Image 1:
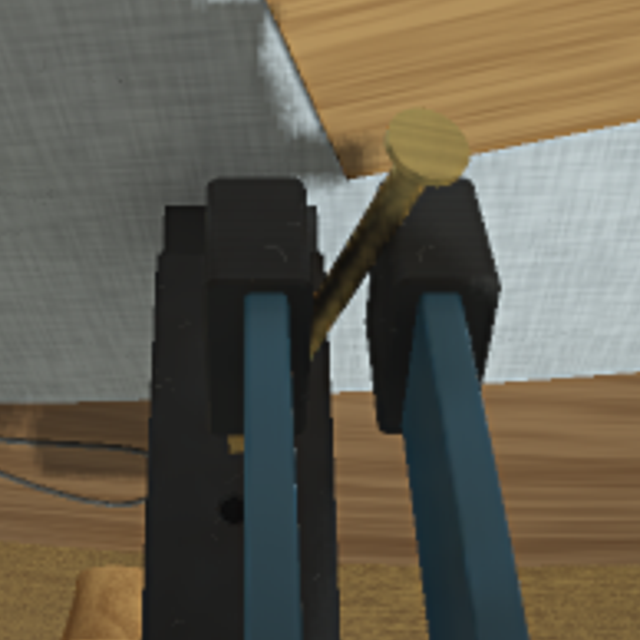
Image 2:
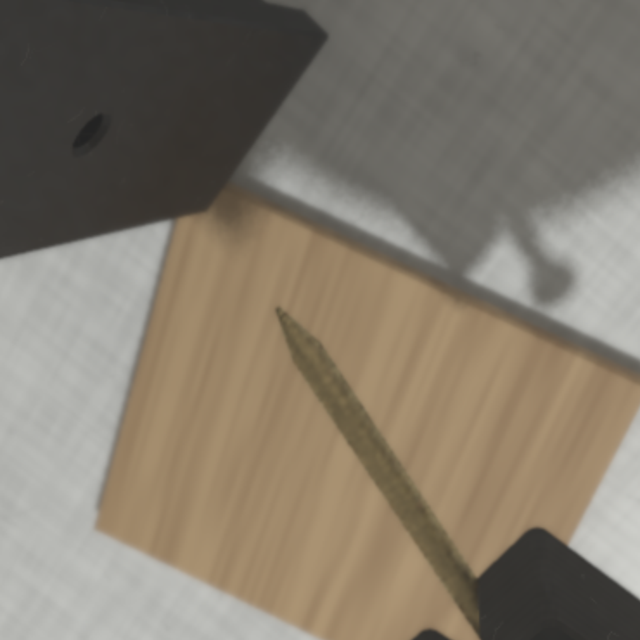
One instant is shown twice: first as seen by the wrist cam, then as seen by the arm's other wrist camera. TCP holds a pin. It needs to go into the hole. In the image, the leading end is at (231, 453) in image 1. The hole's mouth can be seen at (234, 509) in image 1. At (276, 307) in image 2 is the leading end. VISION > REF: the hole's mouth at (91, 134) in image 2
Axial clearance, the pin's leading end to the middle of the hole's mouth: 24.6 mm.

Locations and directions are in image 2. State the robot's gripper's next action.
Swing the pin's tail end 13.6° up in the image and 4.8° toward the camera, pivoting on its leading end. Shift the pin 0.8 mm away from the camera. Then slide it straight in.
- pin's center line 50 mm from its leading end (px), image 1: (348, 272)
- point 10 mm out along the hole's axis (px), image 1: (234, 486)
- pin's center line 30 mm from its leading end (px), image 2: (438, 549)
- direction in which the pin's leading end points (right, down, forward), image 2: [-0.55, -0.81, -0.21]
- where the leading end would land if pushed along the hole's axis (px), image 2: (89, 132)
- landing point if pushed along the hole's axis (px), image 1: (232, 513)
